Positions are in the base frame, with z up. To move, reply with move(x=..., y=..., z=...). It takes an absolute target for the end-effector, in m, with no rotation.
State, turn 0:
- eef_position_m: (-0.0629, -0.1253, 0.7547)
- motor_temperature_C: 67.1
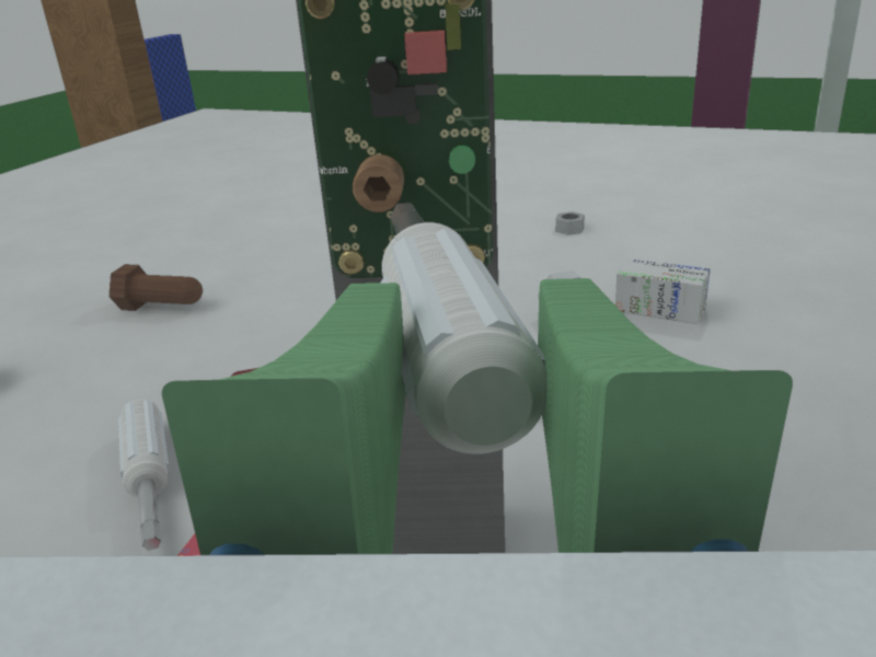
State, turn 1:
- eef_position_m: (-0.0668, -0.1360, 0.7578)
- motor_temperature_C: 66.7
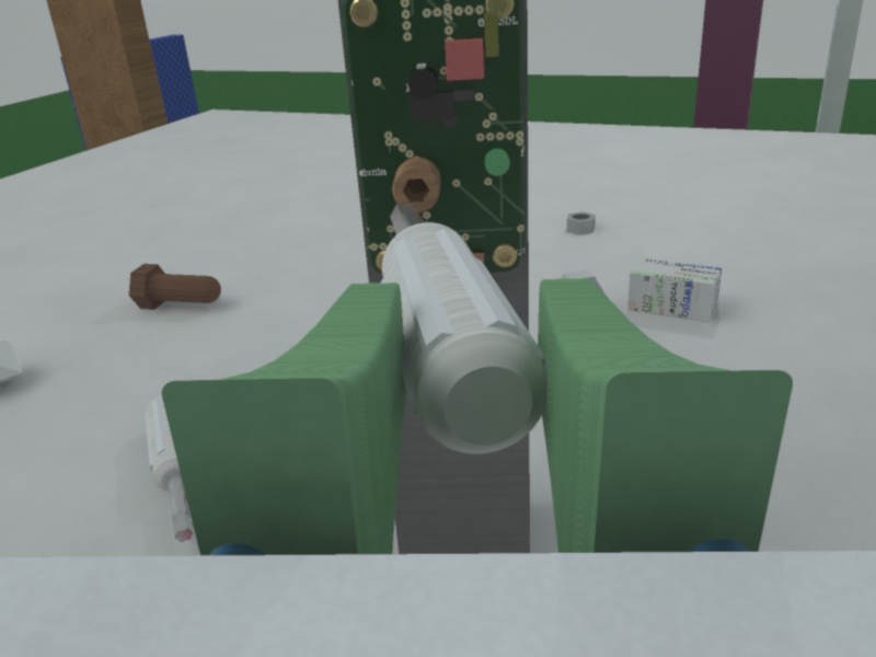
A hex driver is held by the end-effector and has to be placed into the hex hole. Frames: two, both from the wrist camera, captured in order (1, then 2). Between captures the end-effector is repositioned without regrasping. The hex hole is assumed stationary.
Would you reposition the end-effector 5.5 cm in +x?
move(x=-0.0118, y=-0.1360, z=0.7578)
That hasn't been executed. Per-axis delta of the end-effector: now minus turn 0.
(-0.0039, -0.0107, 0.0031)
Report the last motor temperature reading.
66.7 C
